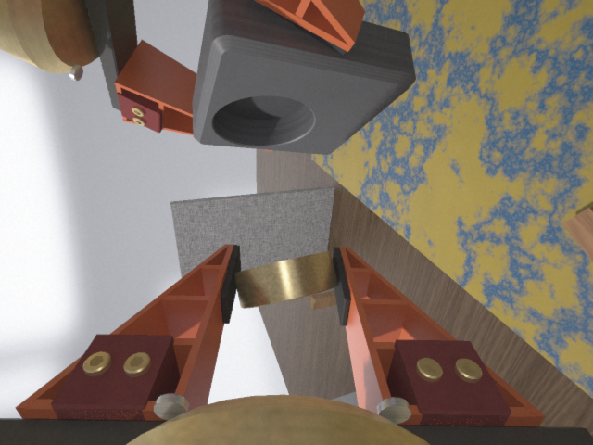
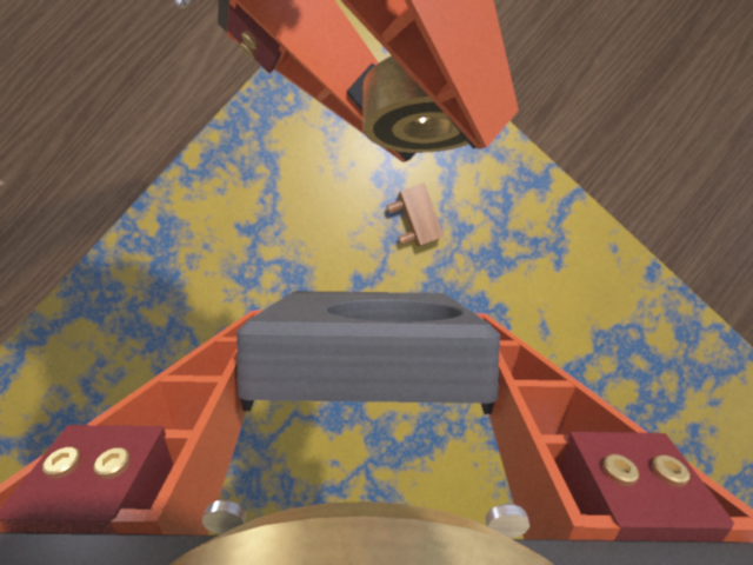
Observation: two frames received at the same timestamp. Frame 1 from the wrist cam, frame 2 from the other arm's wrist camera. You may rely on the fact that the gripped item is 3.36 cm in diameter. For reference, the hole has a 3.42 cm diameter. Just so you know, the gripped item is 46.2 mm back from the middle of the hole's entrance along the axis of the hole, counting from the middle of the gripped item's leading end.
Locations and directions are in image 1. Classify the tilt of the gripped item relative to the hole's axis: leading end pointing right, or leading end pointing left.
left

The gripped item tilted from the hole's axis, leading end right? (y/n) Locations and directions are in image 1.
no

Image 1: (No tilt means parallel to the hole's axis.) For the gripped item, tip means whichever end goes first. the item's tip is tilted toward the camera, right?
yes

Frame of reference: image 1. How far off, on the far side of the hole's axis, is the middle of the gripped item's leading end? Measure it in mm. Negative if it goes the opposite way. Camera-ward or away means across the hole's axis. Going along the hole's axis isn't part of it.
9.8

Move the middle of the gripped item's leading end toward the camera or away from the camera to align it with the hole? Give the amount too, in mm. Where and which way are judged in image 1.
9.8 mm toward

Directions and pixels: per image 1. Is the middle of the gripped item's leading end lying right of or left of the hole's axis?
right

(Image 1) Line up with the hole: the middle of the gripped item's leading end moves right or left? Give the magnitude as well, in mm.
2.8 mm left
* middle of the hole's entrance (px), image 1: (264, 125)
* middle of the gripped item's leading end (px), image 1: (282, 262)
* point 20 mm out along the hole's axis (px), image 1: (268, 181)
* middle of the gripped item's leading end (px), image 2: (428, 128)
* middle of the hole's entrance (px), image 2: (394, 308)
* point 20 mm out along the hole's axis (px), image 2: (395, 229)
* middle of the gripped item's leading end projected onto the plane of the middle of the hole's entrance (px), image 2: (423, 305)
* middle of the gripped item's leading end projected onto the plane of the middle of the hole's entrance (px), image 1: (273, 137)
